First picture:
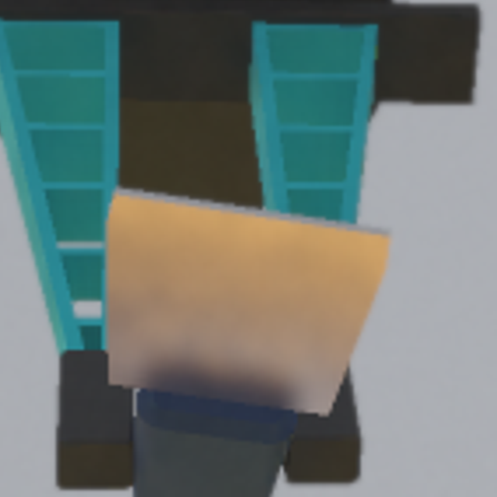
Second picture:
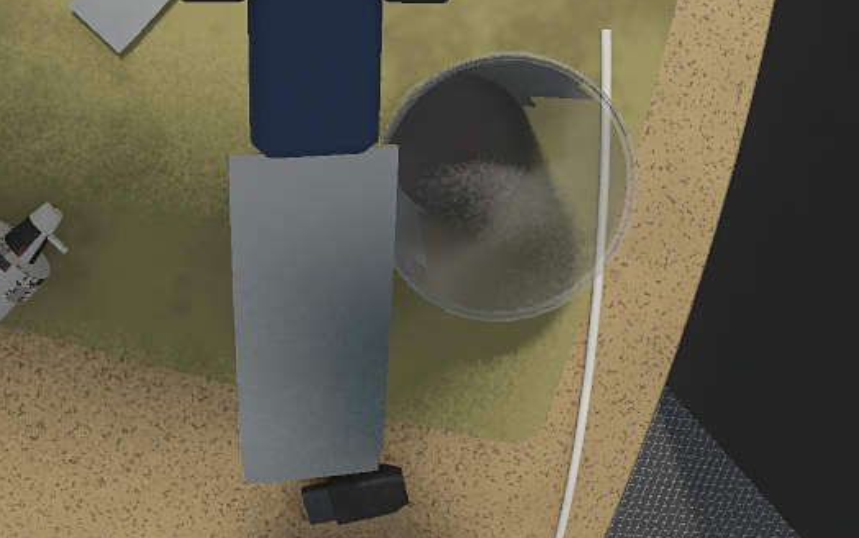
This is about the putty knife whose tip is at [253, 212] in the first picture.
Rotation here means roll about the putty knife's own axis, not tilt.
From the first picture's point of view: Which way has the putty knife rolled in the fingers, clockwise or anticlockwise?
clockwise
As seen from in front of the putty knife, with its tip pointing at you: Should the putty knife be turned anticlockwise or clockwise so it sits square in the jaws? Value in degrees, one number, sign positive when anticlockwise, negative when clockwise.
9
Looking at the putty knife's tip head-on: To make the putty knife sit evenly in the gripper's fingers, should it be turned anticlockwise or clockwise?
anticlockwise
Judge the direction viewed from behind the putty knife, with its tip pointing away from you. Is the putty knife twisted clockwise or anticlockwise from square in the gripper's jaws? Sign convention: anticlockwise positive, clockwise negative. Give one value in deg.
9
